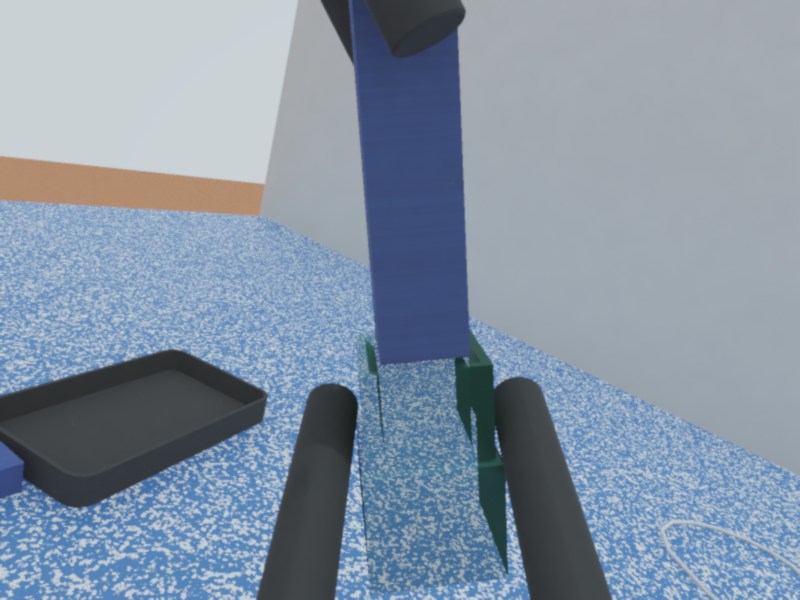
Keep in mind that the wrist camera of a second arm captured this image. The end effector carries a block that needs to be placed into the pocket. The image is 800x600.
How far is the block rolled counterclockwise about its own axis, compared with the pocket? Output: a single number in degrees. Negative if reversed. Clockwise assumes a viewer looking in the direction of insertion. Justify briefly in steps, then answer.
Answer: Across its tip, its midline runs from [377, 350] to [462, 342]
Matched to the pocket, that would run from [377, 350] to [462, 342]
So it's rolled about 0°
So: 0
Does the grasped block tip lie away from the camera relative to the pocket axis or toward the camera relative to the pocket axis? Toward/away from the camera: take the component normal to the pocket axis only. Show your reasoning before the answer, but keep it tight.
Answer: Tip at [420, 346], pocket at [418, 348]
Gap along the axis ≈ 1.9 mm
Pushed straight in, it lands at [420, 355]
Its miss has a component of 7.1 px toward the camera
Scale that way ≈ 1.66 px/mm
Offset = 7.1 / 1.66 = 4.3 mm
So: toward
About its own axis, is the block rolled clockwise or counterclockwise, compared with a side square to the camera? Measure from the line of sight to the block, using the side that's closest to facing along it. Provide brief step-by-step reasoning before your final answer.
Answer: Across its tip, its midline runs from [377, 350] to [462, 342]
Square to the camera, that would run from [377, 349] to [462, 344]
So it's rolled about 6° counterclockwise
So: counterclockwise
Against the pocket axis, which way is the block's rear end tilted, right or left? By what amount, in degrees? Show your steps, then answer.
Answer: Tip at [420, 346]
50 mm back along its center line: [404, 86]
If it were straight, that would be at [404, 86]
The difference has a component of 0.0 px left
At about 5.53 px/mm, that's 0.0 / 5.53 = 0.0 mm
Its rear end leans asin(0.0 / 50) = 0° that way
So: 0 deg
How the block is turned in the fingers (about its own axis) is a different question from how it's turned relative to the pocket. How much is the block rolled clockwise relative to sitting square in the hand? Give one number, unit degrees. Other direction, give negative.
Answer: 0
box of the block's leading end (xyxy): [375, 330, 470, 365]
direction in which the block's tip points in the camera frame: [0.06, 0.96, 0.26]
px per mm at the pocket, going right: 4.8
